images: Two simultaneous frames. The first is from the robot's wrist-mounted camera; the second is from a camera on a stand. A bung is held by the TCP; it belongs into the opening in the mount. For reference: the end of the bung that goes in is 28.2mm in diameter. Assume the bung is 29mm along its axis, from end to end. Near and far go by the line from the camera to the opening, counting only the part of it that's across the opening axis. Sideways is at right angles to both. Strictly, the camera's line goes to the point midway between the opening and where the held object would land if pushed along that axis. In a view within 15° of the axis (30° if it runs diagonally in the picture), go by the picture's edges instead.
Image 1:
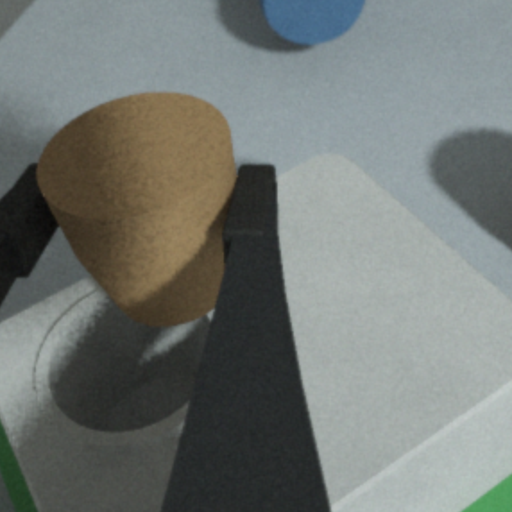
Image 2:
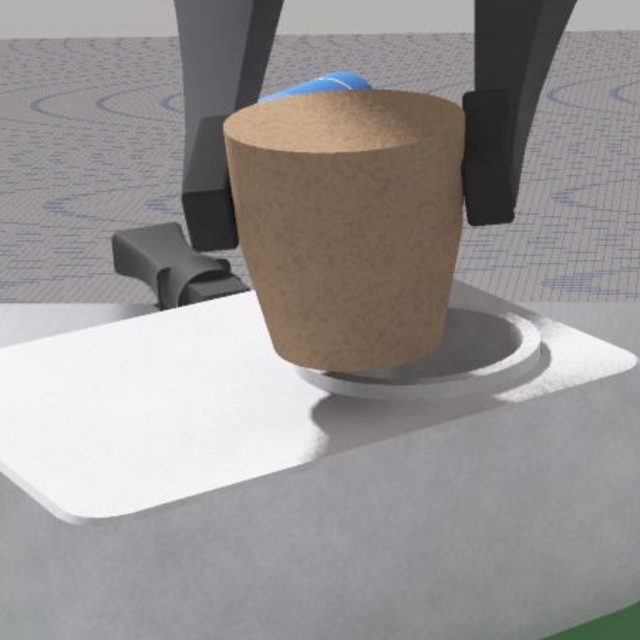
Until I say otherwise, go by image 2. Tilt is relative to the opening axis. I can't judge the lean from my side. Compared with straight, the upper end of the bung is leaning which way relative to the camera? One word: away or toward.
toward
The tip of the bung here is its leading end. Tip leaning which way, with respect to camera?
Away from the camera.
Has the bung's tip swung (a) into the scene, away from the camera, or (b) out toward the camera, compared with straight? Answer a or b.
a
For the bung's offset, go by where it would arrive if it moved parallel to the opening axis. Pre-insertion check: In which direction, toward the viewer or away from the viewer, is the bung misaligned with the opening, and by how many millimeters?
Toward the viewer, 11.9 mm
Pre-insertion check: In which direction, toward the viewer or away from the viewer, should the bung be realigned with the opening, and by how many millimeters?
Away from the viewer, 11.9 mm
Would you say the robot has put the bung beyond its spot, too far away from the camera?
No
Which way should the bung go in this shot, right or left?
It should go right.
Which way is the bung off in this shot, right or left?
It's off to the left.
